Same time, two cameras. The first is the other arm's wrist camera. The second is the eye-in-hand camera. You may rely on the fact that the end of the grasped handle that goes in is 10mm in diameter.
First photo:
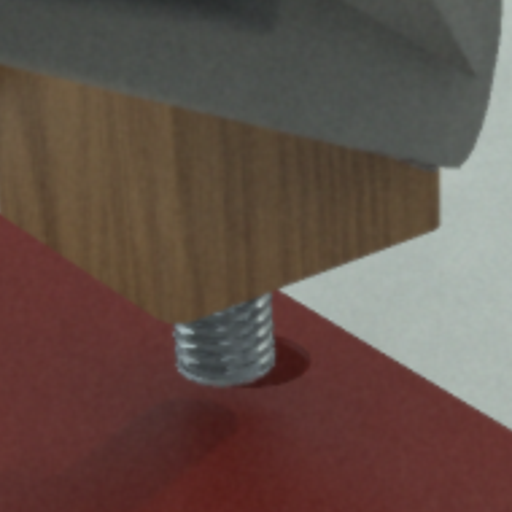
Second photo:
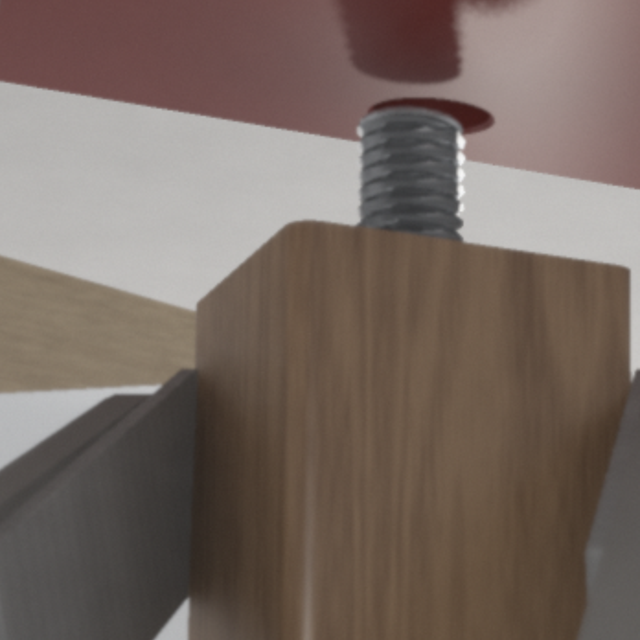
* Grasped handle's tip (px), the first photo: (225, 364)
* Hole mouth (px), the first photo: (250, 359)
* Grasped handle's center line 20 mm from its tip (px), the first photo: (214, 177)
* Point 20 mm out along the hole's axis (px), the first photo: (252, 175)
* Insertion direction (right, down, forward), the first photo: [-0.03, 0.84, 0.53]
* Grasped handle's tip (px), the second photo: (411, 124)
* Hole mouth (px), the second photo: (432, 117)
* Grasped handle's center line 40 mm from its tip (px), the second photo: (406, 544)
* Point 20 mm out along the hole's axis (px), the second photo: (426, 314)
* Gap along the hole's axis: 3.2 mm
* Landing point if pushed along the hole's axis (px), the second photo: (412, 91)
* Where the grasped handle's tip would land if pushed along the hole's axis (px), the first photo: (225, 392)
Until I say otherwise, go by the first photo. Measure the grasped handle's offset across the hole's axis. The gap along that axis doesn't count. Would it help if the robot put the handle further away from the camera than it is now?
Yes
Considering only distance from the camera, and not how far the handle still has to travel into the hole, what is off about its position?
It is too close to the camera
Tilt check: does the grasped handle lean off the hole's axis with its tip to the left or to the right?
Right
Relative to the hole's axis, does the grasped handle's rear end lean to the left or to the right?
Left
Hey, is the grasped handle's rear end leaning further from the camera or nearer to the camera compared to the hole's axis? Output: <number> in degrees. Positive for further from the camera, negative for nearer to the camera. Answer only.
-2.8
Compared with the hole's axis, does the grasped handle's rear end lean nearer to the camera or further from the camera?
Nearer
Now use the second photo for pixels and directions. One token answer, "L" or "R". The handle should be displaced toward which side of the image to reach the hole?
R
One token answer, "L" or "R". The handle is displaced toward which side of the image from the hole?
L
